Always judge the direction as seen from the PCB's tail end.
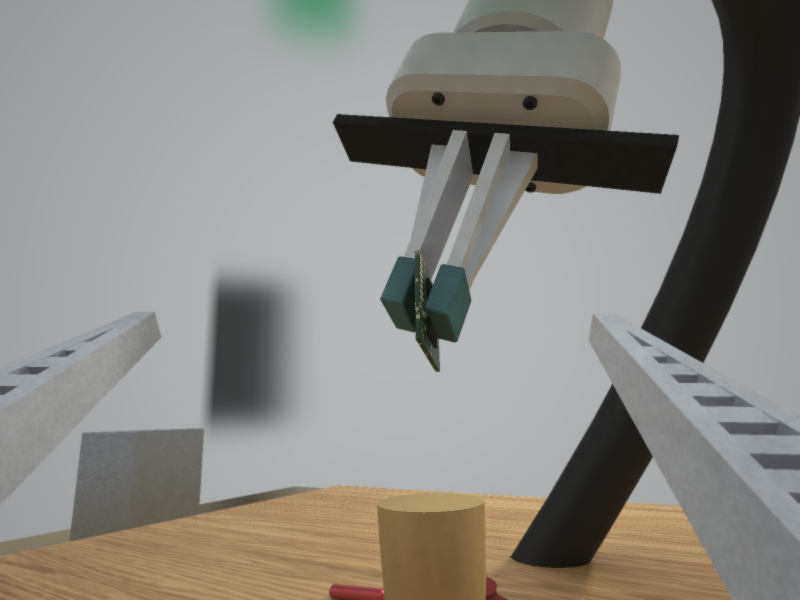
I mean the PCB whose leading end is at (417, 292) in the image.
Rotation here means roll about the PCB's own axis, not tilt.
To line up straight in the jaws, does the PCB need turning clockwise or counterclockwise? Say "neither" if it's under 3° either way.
counterclockwise
